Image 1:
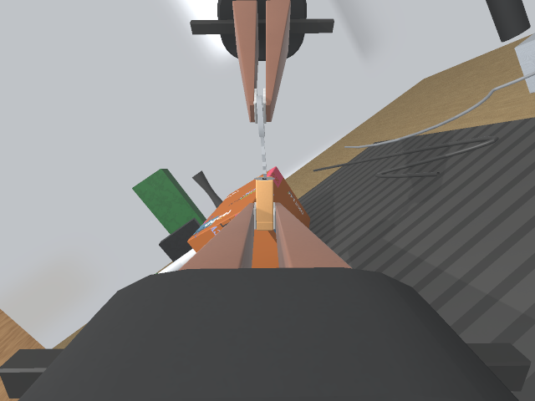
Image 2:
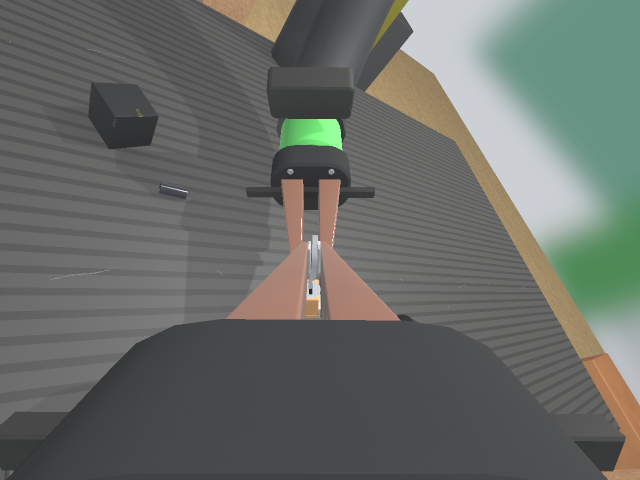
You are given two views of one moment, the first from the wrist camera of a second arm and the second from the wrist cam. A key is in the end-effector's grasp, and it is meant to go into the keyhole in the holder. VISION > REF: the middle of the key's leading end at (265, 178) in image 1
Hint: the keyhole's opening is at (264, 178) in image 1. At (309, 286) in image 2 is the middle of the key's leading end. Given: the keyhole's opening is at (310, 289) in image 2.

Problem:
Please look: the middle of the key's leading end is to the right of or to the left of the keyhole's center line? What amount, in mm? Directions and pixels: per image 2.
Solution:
Left, 0.5 mm

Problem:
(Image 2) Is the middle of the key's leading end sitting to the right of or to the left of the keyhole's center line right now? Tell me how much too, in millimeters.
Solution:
Left, 0.5 mm
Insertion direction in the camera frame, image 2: [-0.02, 0.56, 0.83]
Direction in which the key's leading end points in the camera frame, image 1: [0.07, 0.96, 0.26]
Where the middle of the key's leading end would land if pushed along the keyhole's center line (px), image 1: (265, 179)
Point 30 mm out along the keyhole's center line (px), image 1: (264, 125)
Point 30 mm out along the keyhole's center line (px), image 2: (310, 265)
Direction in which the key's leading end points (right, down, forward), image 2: [-0.08, 0.56, 0.83]
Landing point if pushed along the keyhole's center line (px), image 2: (309, 286)
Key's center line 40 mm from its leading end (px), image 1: (259, 105)
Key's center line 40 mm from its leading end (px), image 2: (314, 251)

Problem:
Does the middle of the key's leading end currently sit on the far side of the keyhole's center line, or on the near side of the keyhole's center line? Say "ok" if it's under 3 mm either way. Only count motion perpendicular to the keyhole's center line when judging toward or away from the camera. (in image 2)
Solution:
ok

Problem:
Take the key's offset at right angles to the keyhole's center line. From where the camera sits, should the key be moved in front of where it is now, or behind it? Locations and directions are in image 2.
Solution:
in front

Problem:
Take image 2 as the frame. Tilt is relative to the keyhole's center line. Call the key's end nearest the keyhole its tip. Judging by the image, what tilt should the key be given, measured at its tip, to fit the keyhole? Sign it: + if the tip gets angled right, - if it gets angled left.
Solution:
4°

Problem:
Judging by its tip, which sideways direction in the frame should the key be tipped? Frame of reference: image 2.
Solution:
Right
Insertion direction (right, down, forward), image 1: [0.01, 0.96, 0.26]
